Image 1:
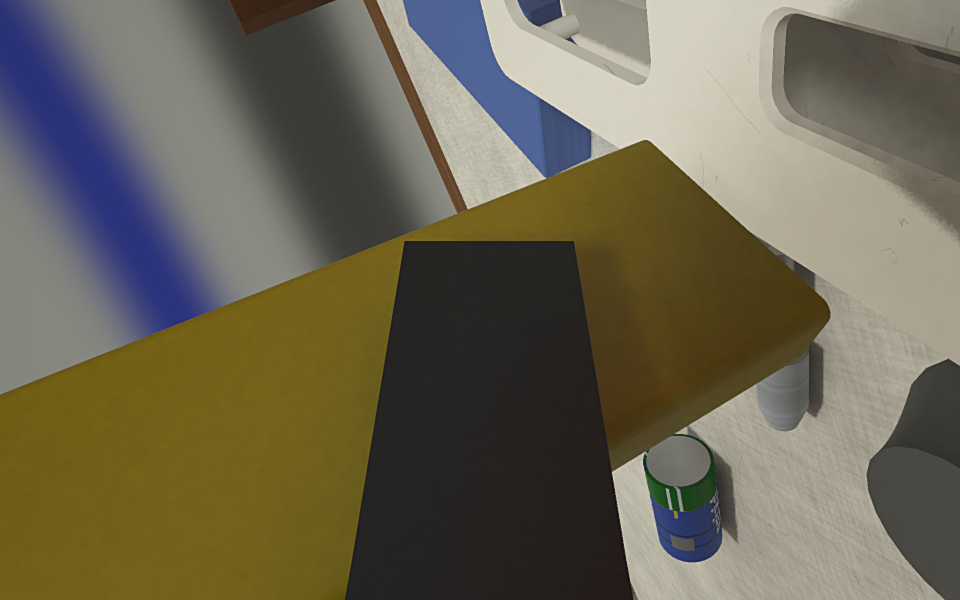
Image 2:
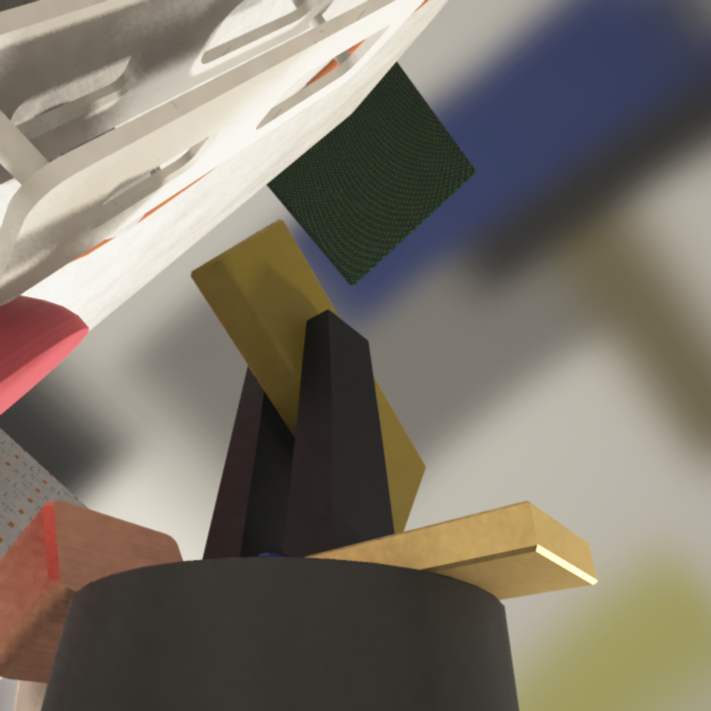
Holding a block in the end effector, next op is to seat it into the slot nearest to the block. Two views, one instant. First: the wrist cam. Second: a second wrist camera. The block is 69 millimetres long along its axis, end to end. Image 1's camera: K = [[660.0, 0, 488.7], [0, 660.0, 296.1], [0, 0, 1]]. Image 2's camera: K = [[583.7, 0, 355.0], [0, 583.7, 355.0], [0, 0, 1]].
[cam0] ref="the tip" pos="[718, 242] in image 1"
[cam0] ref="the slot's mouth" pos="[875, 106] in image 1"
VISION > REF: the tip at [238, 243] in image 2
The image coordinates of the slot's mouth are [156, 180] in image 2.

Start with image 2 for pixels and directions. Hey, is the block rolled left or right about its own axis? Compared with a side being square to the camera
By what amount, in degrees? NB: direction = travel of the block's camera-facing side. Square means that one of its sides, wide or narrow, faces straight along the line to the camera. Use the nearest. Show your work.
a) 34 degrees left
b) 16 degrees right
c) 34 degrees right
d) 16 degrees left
Across its tip, its midline runs from [224, 251] to [253, 234]
Square to the camera, that would run from [221, 253] to [255, 233]
So it's rolled about 34° left
So: a

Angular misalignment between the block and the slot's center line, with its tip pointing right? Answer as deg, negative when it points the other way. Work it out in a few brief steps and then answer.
Tip at [238, 243]
50 mm back along its center line: [358, 440]
If it were straight, that would be at [392, 419]
The difference has a component of 39.3 px left
At about 4.5 px/mm, that's 39.3 / 4.5 = 8.7 mm
Its tail end leans asin(8.7 / 50) = 10° that way, so its tip points right
So: 10

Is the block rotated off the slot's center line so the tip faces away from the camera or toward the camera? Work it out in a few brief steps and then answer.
If it were straight, the block would be seen about 88° from end-on
It's seen about 91° from end-on
Its tail end leans 91 - 88 = 3° away from the camera, so its tip points toward the camera
So: Toward

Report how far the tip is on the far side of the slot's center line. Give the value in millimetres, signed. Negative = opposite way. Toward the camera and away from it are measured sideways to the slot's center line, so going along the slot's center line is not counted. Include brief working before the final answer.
Image 2: tip at [238, 243], slot at [156, 180]
Image 1: tip at [718, 242], slot at [875, 106]
Let g be the gap along the axis, d the offset away from image 2's camera, and s the offset to the right in image 2
s ≈ 4.0 mm
In image 2 it looks 18.6 mm out along the axis: 0.98 g + 0.19 d = 18.6
In image 1 it looks 5.3 mm across the axis (down is positive): -1.0 d - 0.07 s = 5.3
Solving: g = 20.1 mm, d = -5.6 mm
So: -5.6

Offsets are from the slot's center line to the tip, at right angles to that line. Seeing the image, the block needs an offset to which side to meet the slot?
The left

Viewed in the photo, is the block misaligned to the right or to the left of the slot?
Right

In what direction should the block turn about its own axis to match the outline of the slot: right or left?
Left
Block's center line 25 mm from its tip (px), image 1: [517, 341]
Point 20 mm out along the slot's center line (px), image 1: [716, 186]
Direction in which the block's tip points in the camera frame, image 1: [0.85, -0.39, 0.35]
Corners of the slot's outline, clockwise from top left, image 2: [107, 198], [219, 131], [194, 165], [88, 232]
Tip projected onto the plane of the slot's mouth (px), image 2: [167, 162]
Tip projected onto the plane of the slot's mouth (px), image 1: [867, 164]

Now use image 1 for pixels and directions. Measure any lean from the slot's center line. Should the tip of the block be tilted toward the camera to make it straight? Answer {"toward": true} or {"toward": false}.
{"toward": true}

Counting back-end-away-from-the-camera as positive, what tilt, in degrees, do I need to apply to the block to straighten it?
10 degrees
